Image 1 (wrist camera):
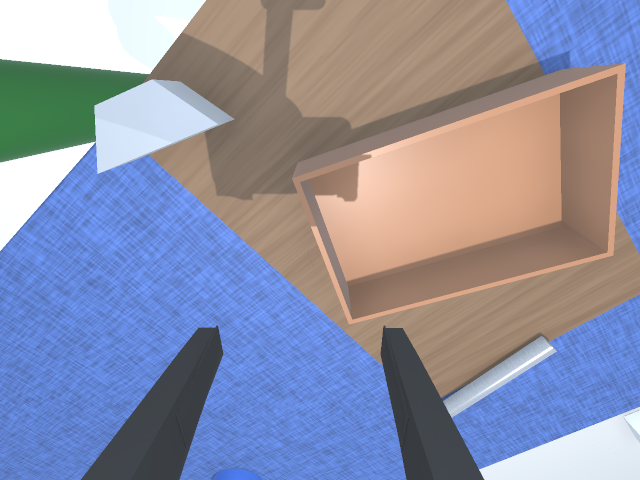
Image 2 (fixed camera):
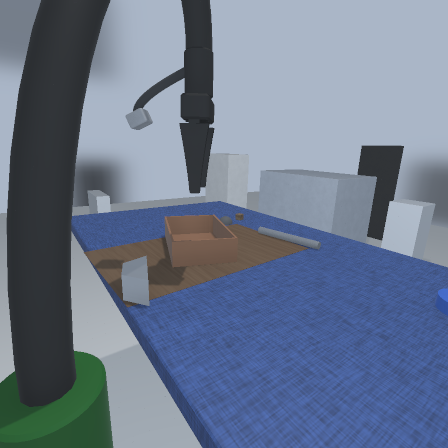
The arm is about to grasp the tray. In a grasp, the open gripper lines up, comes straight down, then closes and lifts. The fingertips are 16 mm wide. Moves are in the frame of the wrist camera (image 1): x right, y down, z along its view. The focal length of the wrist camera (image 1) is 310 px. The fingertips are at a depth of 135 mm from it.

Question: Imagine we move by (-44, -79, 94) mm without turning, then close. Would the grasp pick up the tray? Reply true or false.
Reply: false

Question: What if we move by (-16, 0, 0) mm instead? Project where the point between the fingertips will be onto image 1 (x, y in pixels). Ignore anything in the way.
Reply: (264, 340)

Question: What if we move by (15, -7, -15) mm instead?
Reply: (336, 334)

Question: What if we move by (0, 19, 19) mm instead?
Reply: (303, 365)
